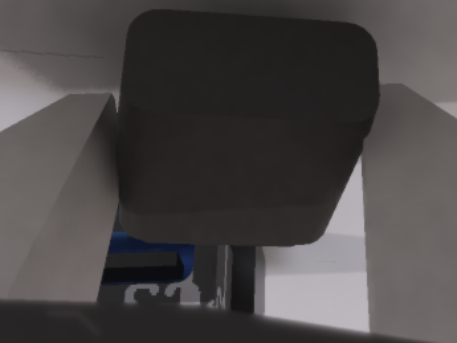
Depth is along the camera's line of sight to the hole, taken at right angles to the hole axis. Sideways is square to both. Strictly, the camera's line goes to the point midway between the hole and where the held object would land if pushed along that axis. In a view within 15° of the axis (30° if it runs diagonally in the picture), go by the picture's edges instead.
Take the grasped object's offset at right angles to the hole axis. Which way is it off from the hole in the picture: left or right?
Right

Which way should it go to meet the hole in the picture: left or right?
Left

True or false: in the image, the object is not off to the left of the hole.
True

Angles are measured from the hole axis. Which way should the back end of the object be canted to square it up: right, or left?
It should be canted left.

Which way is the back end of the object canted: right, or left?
It's canted right.

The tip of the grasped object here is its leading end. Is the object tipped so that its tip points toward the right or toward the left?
Its tip points toward the left.
